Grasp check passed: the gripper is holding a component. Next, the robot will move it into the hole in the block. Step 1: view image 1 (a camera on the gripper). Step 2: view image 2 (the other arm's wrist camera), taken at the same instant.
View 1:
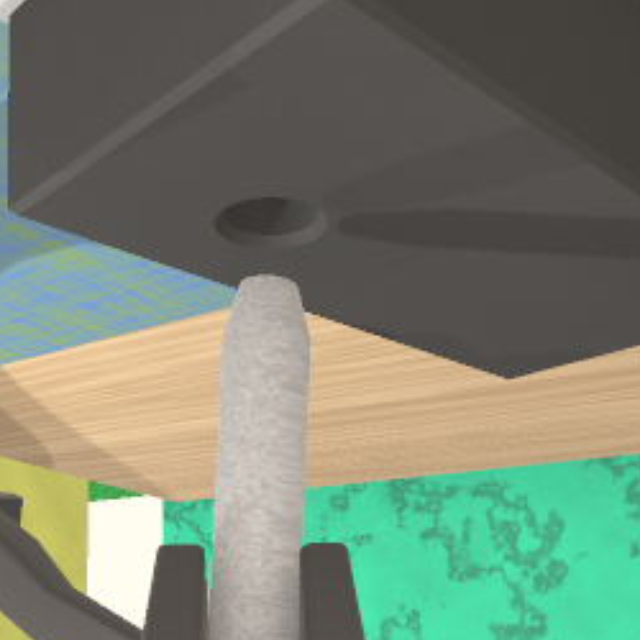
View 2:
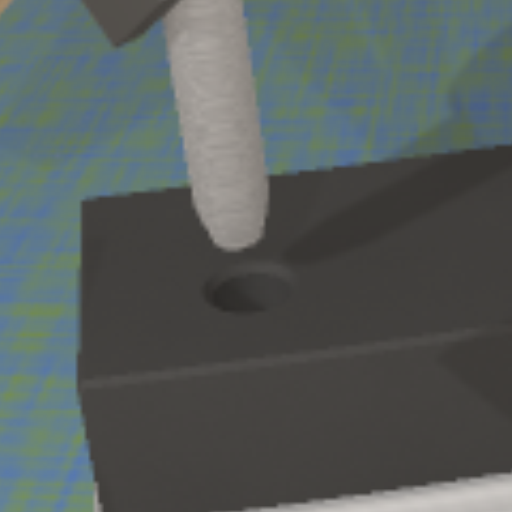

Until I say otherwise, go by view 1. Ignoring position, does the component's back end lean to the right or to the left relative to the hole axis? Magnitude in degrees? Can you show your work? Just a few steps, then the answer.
Tip at (268, 286)
30 mm back along its center line: (254, 613)
If it were straight, that would be at (272, 613)
The difference has a component of 17.8 px to the left
At about 11.2 px/mm, that's 17.8 / 11.2 = 1.6 mm
Its back end leans asin(1.6 / 30) = 3° that way, so its tip points to the right
Answer: 3° left
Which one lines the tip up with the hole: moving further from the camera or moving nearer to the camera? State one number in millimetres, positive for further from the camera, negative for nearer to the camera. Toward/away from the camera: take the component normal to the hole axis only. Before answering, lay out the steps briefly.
View 1: tip at (268, 286), hole at (271, 224)
View 2: tip at (237, 235), hole at (250, 286)
Let g be the gap along the axis, d the offset away from view 1's camera, and s the offset to the right in view 1
s ≈ -0.3 mm
In view 1 it looks 5.3 mm out along the axis: 0.91 g + 0.42 d = 5.3
In view 2 it looks 5.6 mm out along the axis: 0.85 g - 0.37 d + 0.36 s = 5.6
Solving: g = 6.3 mm, d = -1.0 mm
Answer: 1.0
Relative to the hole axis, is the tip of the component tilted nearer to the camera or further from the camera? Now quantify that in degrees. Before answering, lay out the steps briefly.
If it were straight, the component would be seen about 68° from end-on
It's seen about 69° from end-on
Its back end leans 69 - 68 = 1° further from the camera, so its tip points nearer to the camera
Answer: 1° nearer
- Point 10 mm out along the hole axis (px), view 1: (272, 329)
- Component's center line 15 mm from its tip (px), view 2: (218, 112)
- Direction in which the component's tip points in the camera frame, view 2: [0.14, 0.88, 0.46]
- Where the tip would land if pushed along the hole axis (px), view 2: (243, 285)
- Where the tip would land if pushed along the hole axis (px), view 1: (268, 220)
